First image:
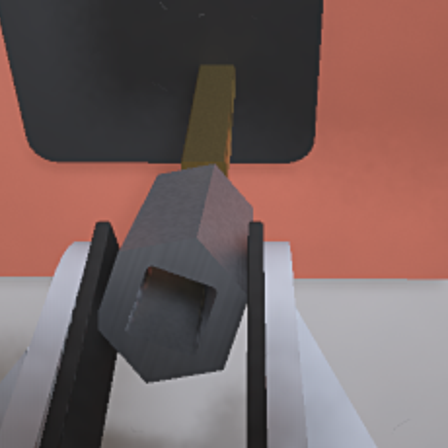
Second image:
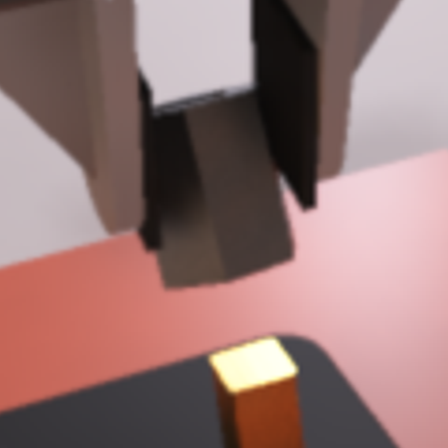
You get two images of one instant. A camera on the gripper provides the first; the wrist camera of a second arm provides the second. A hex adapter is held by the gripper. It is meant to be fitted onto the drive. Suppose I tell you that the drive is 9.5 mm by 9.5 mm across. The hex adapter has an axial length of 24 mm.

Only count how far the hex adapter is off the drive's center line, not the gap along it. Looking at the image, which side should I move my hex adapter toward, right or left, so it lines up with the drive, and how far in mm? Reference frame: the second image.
Right, 1 mm
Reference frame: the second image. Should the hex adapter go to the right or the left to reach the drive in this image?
The right
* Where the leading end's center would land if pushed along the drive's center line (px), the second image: (242, 349)
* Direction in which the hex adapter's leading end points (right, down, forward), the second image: [0.24, 0.97, 0.09]
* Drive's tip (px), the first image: (204, 179)
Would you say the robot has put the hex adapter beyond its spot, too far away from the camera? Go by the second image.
Yes
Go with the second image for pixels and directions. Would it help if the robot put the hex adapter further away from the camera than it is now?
No
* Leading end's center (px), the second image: (231, 268)
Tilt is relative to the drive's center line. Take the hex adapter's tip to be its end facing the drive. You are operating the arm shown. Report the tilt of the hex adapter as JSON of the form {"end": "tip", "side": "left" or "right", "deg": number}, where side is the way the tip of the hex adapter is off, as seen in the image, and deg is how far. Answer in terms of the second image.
{"end": "tip", "side": "right", "deg": 6}
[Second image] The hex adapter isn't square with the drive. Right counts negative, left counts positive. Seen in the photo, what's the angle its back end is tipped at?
6°
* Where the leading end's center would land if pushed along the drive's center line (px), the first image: (203, 163)
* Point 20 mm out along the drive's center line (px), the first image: (193, 269)
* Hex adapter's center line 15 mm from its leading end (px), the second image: (205, 163)
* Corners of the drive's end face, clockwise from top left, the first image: (180, 161), (226, 162), (227, 196), (182, 196)
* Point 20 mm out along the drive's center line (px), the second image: (236, 239)
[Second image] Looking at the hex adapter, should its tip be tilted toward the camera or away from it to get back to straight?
away
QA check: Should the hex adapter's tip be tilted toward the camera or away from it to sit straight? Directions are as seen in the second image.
The tip should be tilted 20° away from the camera.
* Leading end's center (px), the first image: (196, 217)
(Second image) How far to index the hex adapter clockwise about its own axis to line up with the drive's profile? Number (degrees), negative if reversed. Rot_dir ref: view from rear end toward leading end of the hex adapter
-19
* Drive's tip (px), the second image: (252, 364)
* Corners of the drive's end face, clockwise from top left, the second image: (209, 356), (272, 338), (296, 372), (231, 391)
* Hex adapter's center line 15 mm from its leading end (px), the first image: (182, 269)
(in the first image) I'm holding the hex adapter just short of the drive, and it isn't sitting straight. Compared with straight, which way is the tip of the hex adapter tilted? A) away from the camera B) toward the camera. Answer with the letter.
A
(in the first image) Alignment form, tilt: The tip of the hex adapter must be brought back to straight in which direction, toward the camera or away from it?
The tip must be brought back 21° toward the camera.
